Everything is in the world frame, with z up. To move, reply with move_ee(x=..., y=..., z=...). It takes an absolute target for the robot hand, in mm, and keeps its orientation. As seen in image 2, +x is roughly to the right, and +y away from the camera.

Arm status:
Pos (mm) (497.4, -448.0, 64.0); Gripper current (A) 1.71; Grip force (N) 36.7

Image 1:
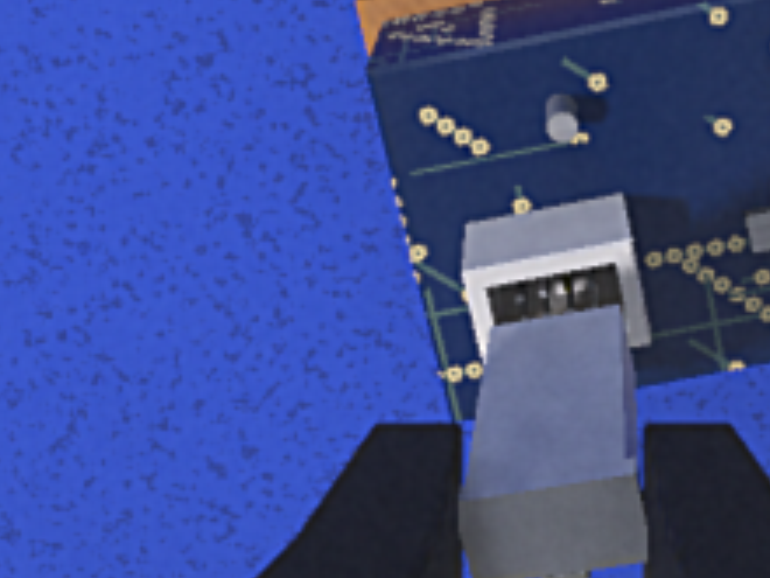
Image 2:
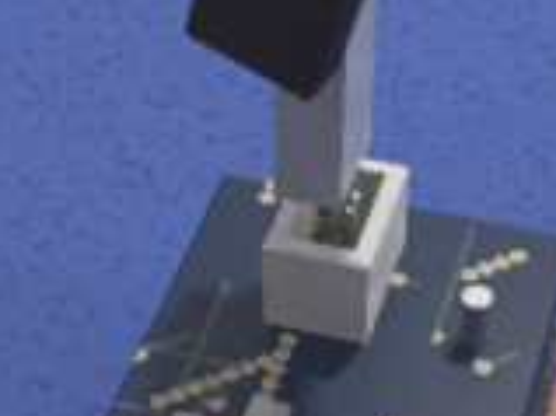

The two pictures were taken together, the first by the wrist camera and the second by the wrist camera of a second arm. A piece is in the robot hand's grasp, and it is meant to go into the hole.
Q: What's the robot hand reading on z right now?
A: 64.0 mm
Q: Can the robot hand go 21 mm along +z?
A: move_ee(x=497.4, y=-448.0, z=85.0)
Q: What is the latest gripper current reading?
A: 1.71 A
